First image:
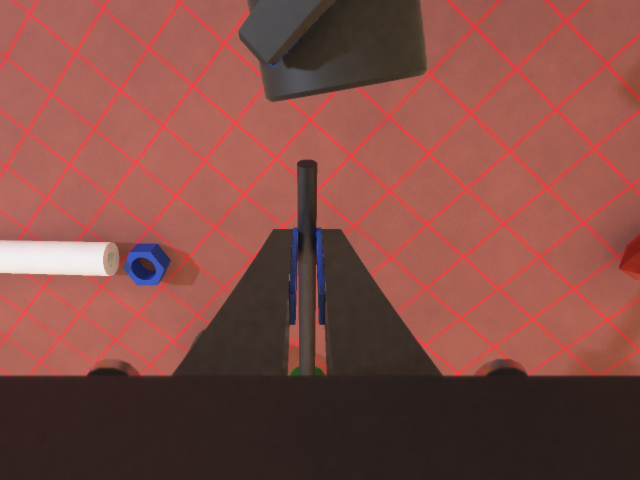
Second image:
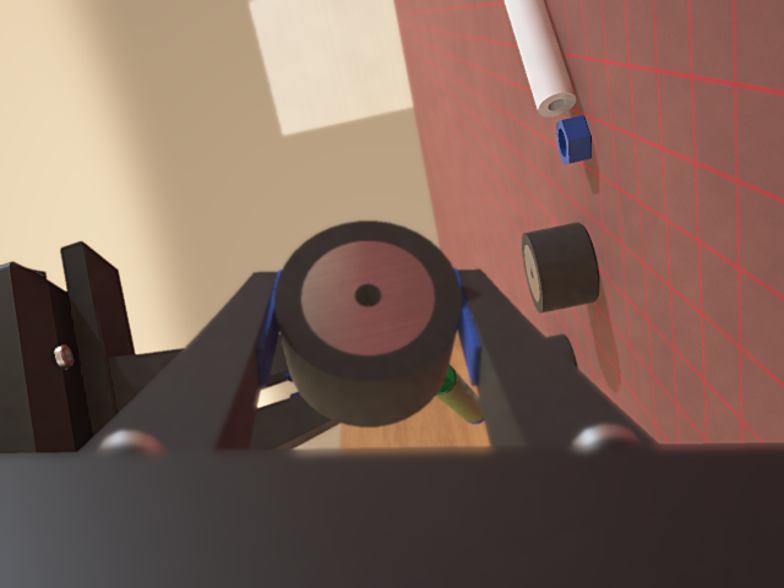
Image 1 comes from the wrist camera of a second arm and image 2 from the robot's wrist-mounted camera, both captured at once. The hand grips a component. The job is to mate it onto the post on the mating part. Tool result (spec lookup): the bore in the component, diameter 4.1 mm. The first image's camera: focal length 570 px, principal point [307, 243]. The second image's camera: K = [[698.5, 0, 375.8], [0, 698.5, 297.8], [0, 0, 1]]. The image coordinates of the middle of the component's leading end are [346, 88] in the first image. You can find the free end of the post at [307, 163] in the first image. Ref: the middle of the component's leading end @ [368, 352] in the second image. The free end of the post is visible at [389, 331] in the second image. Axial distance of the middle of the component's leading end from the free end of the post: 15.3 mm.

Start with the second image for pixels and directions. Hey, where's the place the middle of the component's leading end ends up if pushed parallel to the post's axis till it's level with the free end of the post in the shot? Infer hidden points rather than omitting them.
[389, 367]

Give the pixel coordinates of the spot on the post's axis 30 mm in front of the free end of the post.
[344, 289]

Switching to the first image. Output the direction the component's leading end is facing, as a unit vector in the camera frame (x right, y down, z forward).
[0.17, 0.95, 0.26]

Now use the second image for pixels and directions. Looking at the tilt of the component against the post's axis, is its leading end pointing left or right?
left

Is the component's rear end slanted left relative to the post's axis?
no

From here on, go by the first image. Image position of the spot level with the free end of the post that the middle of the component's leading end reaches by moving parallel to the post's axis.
[343, 169]

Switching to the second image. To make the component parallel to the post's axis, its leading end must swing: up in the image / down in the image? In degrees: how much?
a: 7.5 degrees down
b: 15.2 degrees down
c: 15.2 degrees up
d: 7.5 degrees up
c

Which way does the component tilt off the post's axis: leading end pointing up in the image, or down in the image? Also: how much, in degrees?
15.2 degrees down

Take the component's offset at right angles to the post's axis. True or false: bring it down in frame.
False

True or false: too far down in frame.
True

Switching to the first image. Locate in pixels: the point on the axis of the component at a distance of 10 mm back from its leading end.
[336, 27]

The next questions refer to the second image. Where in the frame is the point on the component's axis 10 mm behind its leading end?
[368, 324]

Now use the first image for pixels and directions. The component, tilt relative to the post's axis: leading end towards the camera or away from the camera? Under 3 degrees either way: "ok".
towards

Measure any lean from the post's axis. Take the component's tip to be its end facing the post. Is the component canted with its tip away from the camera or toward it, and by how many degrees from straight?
Tip toward the camera, 18.3°

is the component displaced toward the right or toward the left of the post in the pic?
toward the right

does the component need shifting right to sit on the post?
no
